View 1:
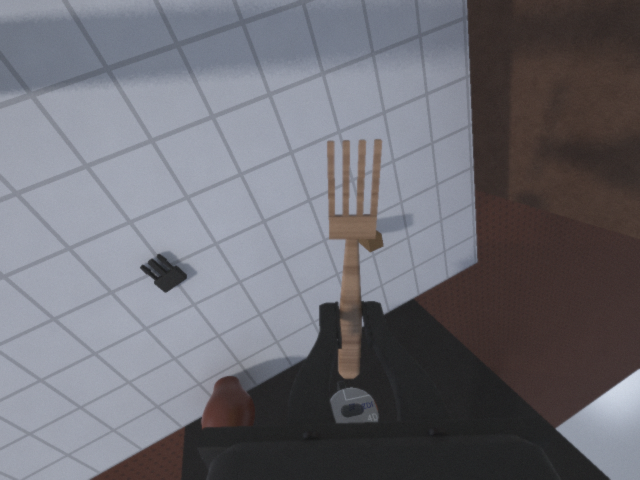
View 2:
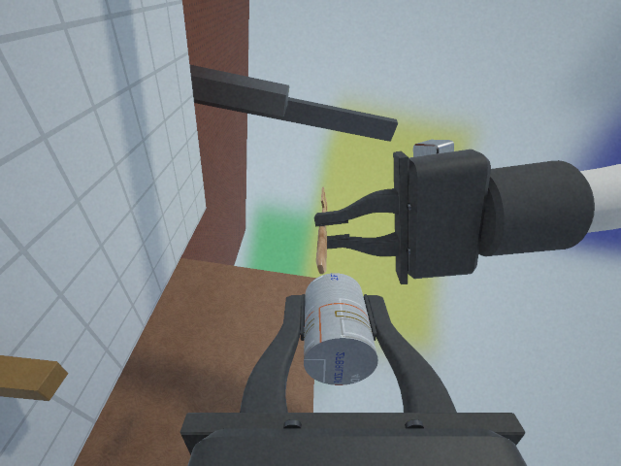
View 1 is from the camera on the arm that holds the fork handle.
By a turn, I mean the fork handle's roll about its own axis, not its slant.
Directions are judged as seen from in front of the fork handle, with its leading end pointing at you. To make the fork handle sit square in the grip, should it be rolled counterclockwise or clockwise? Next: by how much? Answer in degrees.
3.3 degrees clockwise
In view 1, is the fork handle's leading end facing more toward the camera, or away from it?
Away
